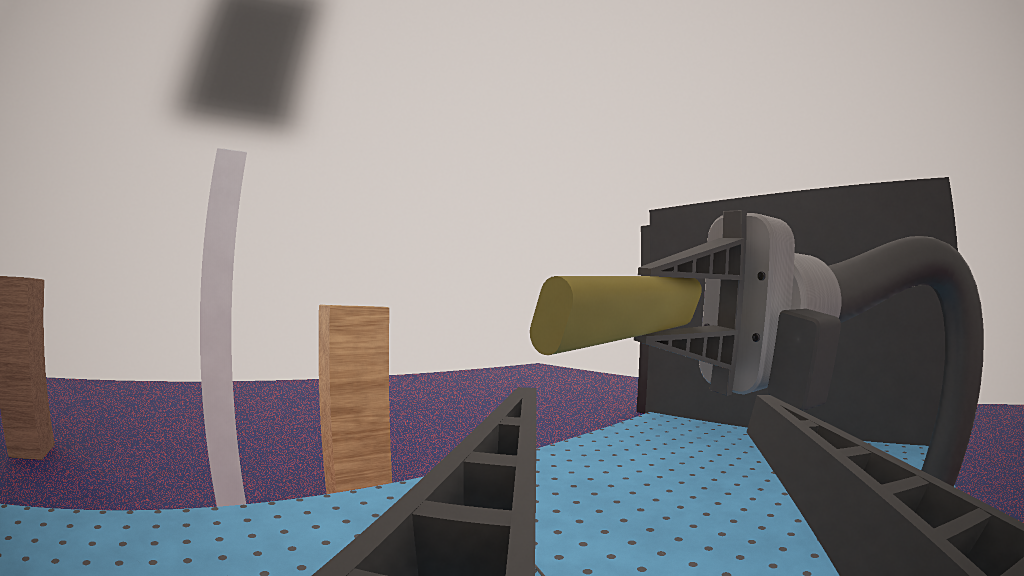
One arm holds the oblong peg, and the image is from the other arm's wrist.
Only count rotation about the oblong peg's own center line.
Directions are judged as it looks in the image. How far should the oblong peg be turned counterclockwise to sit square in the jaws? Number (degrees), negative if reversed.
18
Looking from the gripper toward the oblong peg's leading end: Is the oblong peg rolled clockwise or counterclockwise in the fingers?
Counterclockwise
